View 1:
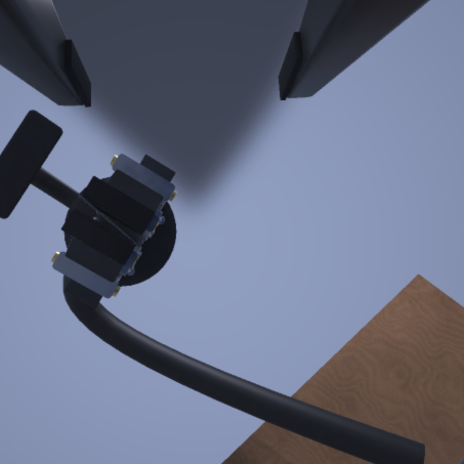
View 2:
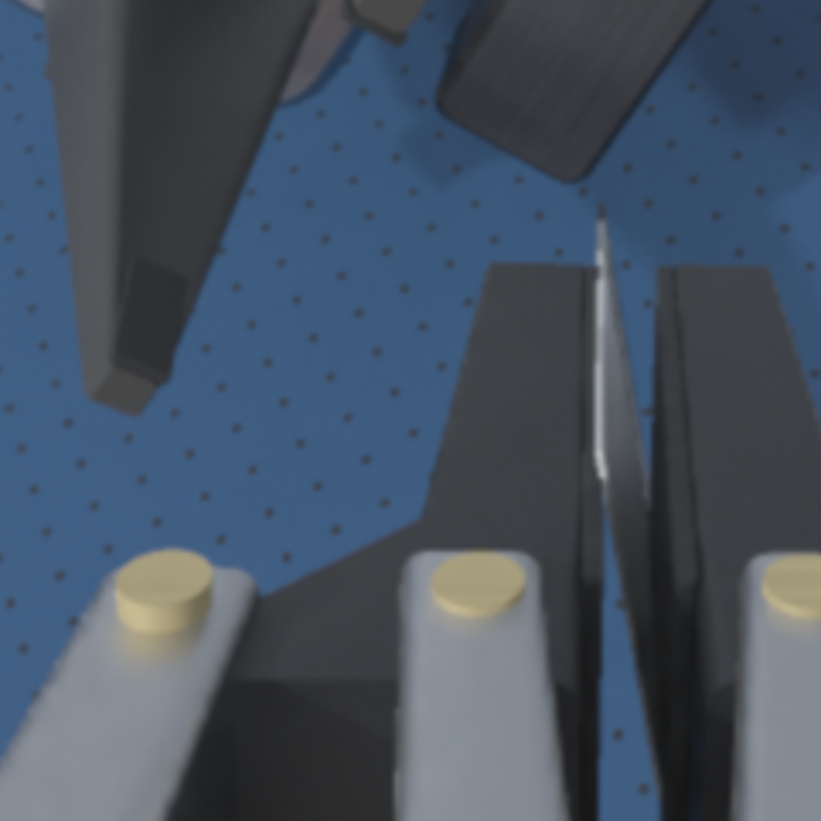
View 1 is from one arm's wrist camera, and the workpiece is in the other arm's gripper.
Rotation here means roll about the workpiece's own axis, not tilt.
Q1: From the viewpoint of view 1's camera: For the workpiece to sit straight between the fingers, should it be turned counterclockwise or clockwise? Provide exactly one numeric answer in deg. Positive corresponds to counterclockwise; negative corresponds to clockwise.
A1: 10
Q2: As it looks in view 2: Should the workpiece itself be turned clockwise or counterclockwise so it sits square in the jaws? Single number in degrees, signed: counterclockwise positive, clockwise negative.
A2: -10
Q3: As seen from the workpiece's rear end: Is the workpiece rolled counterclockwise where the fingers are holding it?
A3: yes
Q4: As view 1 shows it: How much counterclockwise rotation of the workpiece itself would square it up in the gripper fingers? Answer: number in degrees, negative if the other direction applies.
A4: 10
